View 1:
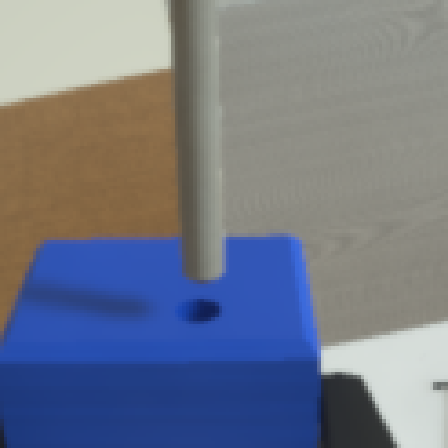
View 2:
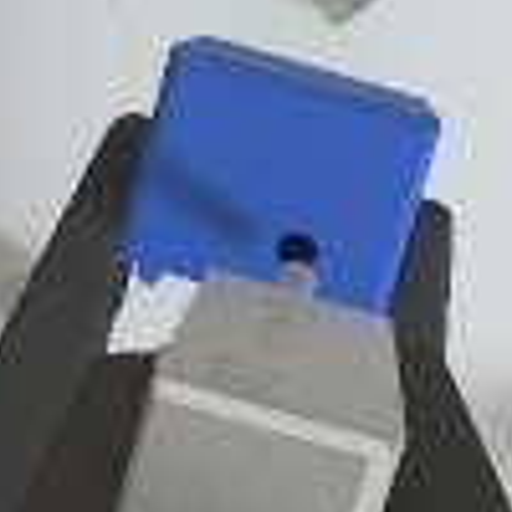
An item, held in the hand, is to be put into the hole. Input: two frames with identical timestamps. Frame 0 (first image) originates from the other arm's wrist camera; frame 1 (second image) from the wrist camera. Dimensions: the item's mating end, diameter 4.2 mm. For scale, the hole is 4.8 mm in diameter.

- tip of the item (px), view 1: [203, 276]
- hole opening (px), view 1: [198, 310]
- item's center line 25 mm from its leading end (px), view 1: [193, 27]
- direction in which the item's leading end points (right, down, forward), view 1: [0.02, 0.89, 0.46]
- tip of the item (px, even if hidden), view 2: [296, 278]
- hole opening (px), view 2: [296, 251]
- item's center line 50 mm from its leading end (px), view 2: [268, 412]
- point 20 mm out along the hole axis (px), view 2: [288, 290]
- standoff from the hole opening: 5.1 mm
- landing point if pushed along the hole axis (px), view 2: [298, 268]
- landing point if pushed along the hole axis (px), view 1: [204, 319]
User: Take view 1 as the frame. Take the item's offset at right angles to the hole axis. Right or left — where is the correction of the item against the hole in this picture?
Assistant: Left
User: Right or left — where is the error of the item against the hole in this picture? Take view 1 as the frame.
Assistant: Right
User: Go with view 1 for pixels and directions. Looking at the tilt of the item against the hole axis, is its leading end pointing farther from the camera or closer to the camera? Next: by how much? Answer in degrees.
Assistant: closer, 0.8°
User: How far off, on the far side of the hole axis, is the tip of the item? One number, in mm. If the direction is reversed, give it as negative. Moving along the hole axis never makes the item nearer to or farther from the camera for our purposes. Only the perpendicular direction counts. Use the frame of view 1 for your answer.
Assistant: -1.9
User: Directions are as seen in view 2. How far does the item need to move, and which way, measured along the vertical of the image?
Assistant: 2.0 mm toward the top
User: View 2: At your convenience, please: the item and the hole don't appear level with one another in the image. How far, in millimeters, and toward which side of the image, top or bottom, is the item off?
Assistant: Toward the bottom, 2.0 mm
